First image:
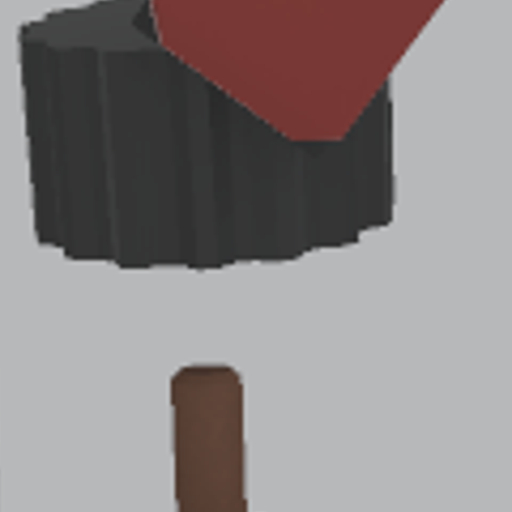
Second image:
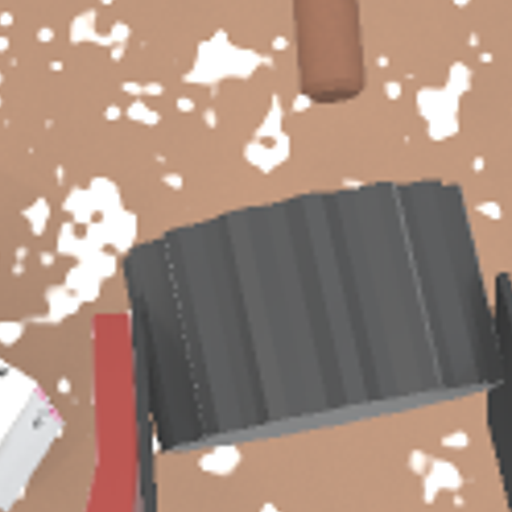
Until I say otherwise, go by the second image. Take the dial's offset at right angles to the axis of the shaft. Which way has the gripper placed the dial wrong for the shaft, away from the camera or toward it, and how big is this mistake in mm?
Toward the camera, 2 mm.
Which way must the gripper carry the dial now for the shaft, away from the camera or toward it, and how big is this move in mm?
Away from the camera, 2 mm.
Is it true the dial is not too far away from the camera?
Yes
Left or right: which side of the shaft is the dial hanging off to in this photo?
left
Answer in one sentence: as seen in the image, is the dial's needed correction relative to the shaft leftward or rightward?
Its needed correction is rightward.
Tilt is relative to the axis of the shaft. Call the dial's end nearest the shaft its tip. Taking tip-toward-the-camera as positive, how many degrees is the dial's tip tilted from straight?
3 degrees
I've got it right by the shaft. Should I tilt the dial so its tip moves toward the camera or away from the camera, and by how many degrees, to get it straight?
Tip away from the camera, 3°
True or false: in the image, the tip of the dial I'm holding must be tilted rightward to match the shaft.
True
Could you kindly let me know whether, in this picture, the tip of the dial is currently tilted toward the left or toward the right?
The tip is tilted toward the left.
